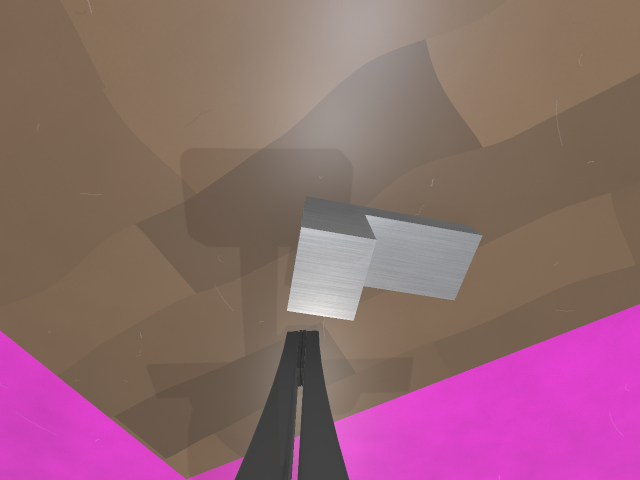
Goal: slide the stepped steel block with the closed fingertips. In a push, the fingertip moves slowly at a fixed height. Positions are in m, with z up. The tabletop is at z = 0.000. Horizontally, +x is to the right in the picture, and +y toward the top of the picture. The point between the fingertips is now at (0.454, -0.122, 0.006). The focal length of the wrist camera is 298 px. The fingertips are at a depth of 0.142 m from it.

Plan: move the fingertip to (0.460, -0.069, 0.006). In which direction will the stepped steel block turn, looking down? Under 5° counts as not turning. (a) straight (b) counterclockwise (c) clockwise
c
